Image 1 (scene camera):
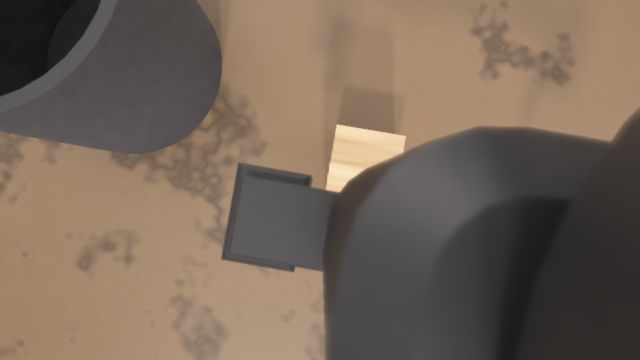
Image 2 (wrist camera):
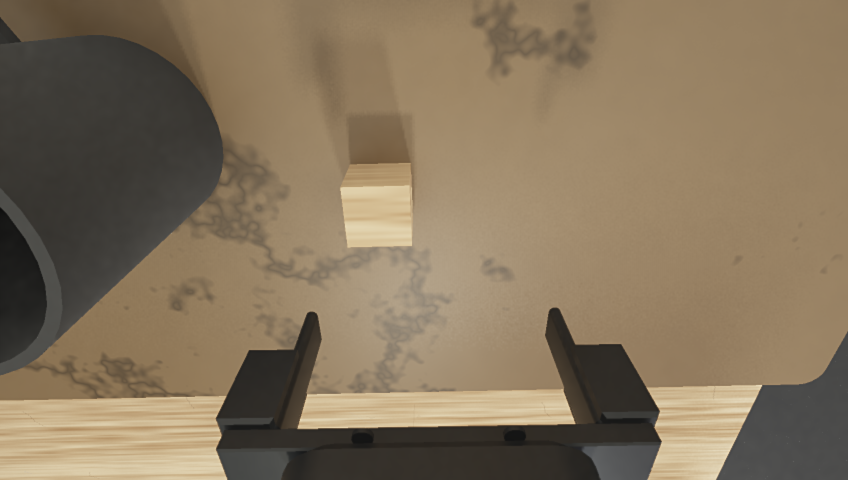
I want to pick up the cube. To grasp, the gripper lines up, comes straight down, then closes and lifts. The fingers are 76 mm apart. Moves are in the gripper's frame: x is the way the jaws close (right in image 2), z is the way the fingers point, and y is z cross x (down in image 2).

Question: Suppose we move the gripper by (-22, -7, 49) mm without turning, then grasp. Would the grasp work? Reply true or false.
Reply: true

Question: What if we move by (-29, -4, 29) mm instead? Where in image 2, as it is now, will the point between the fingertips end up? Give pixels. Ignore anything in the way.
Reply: (356, 269)

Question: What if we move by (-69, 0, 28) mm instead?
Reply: (256, 280)
